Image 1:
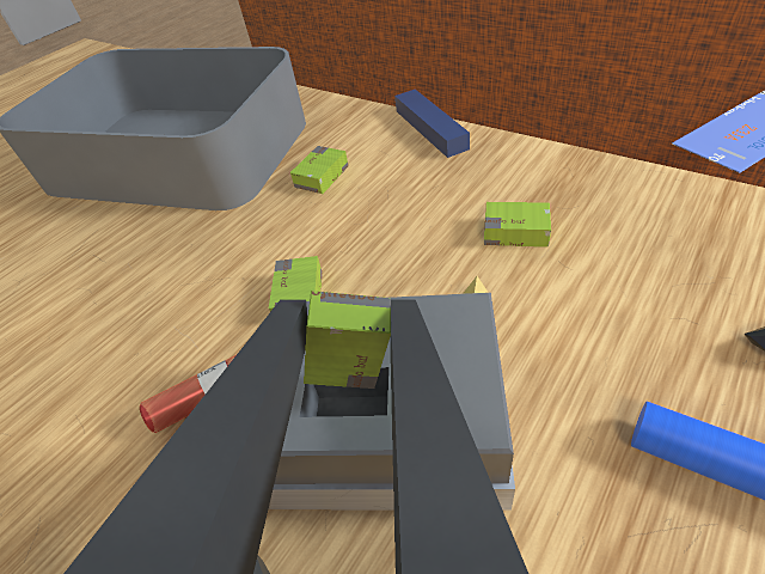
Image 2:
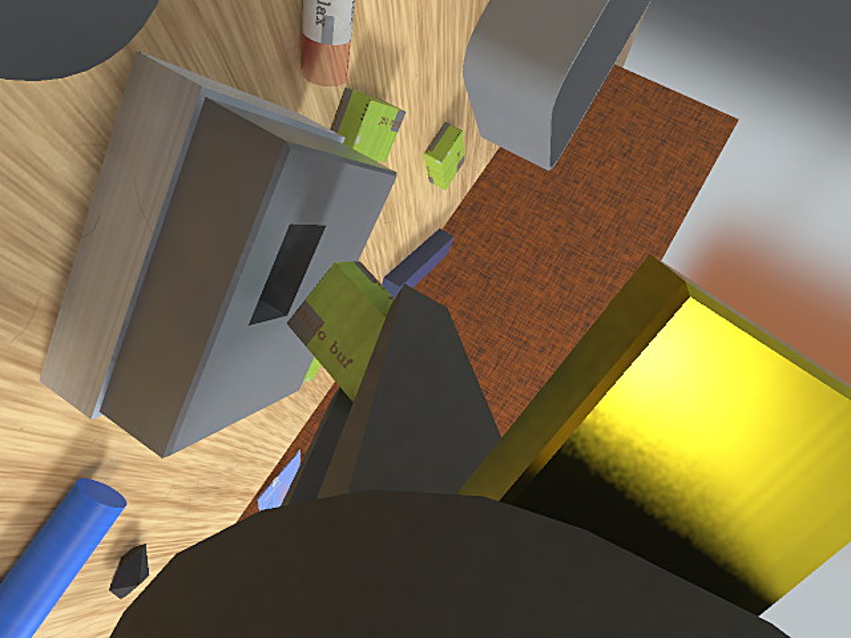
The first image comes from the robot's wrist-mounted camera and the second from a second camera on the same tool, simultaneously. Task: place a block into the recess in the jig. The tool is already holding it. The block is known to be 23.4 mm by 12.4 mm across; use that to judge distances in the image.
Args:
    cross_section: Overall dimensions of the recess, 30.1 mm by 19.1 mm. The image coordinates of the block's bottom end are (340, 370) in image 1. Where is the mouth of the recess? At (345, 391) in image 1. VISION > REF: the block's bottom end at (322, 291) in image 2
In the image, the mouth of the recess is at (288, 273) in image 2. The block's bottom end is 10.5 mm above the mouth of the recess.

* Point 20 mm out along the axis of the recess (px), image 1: (334, 358)
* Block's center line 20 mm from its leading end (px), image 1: (345, 338)
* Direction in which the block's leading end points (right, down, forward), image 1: [-0.15, 0.61, 0.78]
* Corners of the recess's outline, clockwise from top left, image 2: (289, 224), (326, 225), (287, 315), (248, 325)
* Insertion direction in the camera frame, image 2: [-0.84, -0.50, 0.20]
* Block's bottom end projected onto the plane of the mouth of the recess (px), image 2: (292, 272)
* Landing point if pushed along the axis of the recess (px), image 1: (345, 386)
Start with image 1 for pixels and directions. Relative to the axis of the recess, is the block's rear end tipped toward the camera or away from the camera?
Toward
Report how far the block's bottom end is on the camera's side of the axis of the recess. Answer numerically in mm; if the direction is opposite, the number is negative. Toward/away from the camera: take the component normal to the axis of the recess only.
-1.9
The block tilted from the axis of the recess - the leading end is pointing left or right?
Left
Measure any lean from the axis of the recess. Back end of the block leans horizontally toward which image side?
Right
